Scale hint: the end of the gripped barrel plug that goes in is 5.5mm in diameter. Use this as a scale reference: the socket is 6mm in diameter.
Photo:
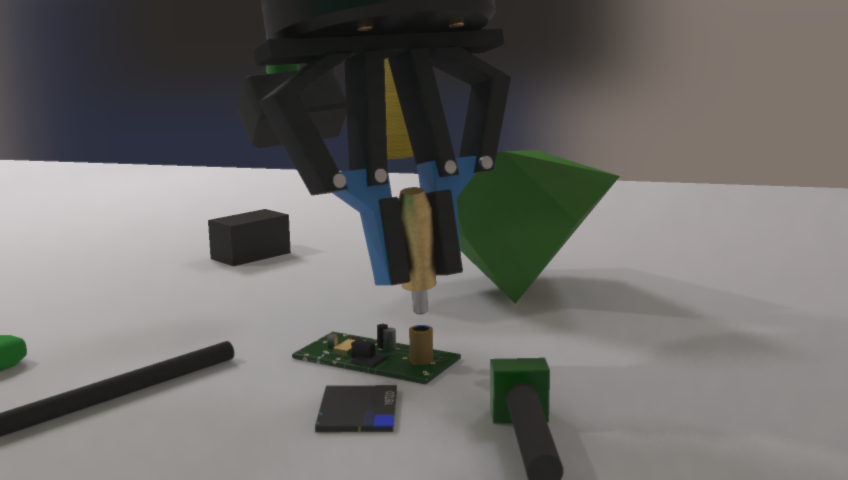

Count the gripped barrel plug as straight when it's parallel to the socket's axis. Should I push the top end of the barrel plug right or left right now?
Right
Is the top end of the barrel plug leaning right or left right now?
Left
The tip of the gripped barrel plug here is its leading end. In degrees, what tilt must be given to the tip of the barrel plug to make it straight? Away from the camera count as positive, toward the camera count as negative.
-7.5°
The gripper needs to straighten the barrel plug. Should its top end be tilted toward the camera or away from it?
away
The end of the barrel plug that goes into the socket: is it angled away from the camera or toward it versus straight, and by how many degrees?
Away from the camera, 7.5°
